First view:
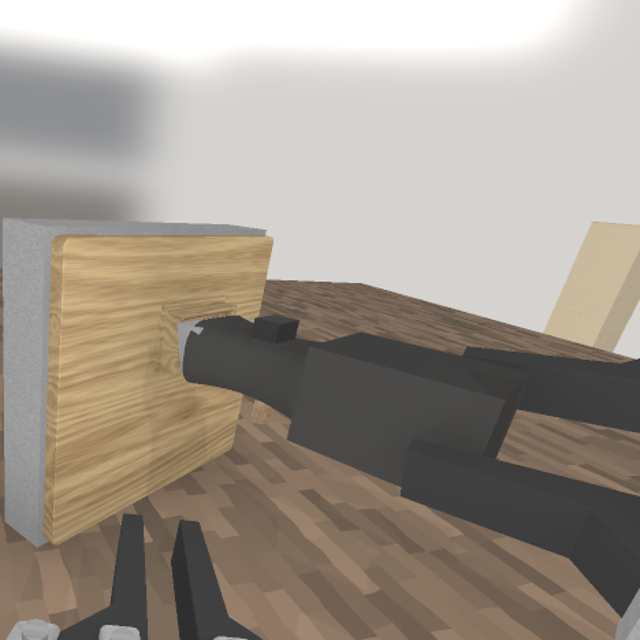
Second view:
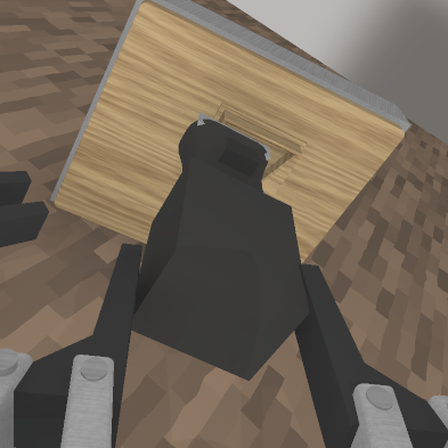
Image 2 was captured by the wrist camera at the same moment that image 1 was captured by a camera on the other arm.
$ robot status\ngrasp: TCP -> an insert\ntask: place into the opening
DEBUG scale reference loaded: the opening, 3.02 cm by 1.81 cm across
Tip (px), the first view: (200, 343)
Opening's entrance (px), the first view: (207, 339)
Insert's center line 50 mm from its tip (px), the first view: (342, 388)
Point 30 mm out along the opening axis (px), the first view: (281, 363)
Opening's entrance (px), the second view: (250, 157)
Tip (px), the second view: (223, 147)
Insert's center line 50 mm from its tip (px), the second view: (219, 224)
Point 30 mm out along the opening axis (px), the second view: (254, 201)
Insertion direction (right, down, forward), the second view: [0.05, -0.48, 0.88]
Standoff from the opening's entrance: 5.6 mm
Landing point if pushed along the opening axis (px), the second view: (223, 140)
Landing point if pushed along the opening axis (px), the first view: (187, 339)
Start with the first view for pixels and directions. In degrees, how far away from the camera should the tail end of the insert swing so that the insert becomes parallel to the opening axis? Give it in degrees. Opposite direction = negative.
2
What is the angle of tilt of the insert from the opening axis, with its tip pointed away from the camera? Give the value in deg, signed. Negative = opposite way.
2
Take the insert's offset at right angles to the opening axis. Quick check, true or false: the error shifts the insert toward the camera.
True
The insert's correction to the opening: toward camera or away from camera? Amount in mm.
Away from camera, 13.2 mm.
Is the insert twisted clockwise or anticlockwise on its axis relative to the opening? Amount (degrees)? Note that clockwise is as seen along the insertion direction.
Clockwise, 1°
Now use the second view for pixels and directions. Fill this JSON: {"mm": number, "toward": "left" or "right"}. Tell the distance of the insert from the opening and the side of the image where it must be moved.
{"mm": 10.1, "toward": "right"}
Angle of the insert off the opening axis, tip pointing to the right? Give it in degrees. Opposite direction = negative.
1
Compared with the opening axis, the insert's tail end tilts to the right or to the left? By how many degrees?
Left, 1°
